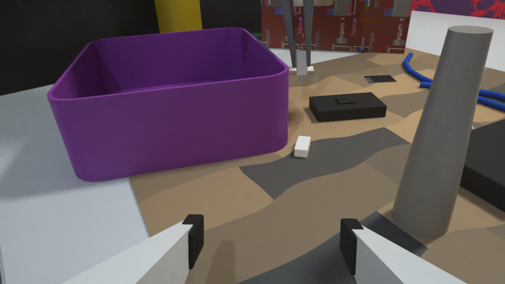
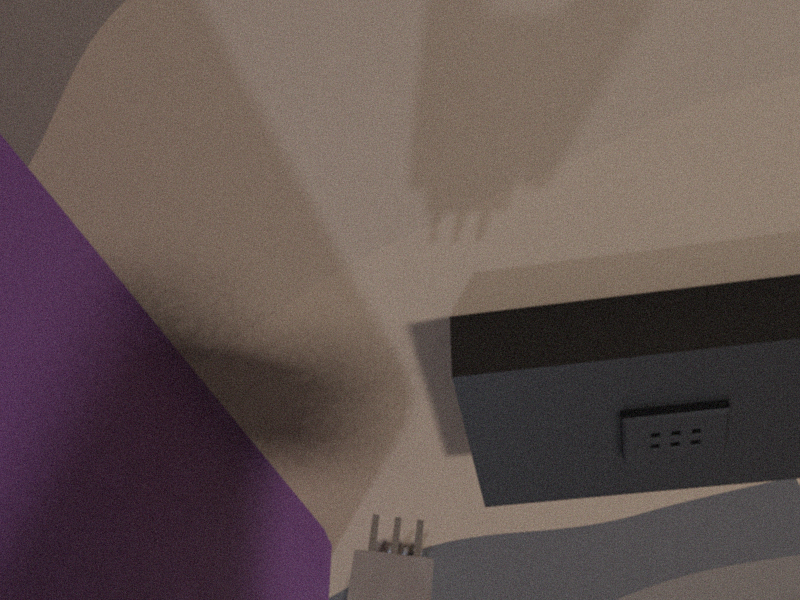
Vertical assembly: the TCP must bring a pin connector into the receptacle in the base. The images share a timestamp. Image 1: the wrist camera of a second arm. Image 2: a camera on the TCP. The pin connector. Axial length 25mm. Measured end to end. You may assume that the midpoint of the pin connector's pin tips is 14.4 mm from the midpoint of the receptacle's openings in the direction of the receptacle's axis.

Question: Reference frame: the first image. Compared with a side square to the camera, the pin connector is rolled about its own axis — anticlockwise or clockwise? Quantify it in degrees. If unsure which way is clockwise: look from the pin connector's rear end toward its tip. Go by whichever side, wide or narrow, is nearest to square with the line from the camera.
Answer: Can't tell exactly from this view: probably between 30° clockwise and 36° anticlockwise. I'd look again from closer, or from another side.
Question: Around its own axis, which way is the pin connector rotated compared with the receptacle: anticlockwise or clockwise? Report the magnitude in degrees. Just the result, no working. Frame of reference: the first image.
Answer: 15° clockwise
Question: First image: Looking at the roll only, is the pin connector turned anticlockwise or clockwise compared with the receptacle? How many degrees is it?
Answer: 15° clockwise
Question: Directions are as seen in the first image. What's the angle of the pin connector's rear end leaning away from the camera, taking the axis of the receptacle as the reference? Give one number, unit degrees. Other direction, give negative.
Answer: 8
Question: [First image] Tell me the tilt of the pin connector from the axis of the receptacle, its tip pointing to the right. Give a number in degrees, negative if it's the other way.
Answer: 6
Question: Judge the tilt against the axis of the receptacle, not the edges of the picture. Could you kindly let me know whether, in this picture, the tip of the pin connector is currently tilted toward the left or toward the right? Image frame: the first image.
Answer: The tip is tilted toward the right.
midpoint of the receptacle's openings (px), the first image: [345, 99]
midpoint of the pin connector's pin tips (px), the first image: [302, 81]
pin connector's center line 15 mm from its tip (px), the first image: [301, 63]
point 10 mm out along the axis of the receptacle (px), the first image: [346, 88]
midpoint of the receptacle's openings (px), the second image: [675, 439]
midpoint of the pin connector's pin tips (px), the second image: [397, 525]
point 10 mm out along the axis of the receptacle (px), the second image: [691, 509]
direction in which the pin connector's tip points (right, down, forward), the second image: [0.09, -0.64, 0.76]
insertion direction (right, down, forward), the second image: [0.01, -0.75, 0.67]
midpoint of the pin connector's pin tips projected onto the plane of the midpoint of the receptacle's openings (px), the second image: [398, 421]
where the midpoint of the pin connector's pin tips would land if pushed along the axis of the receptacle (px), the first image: [302, 98]
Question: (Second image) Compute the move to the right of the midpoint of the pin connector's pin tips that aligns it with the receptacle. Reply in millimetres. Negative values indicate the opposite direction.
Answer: 34
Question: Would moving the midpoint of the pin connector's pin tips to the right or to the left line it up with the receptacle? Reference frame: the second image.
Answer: right
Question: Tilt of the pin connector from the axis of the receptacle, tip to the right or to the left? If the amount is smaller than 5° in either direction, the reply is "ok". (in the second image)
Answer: ok
